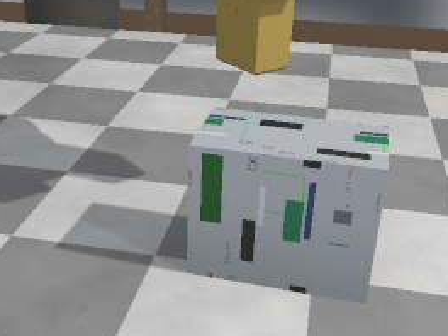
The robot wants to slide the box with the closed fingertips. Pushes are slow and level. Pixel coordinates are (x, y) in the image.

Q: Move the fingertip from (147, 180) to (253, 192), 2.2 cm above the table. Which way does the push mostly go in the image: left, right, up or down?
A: right

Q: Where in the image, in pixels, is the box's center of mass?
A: (286, 200)

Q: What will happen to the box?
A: It slides, and turns clockwise by about 15° (seen from above).
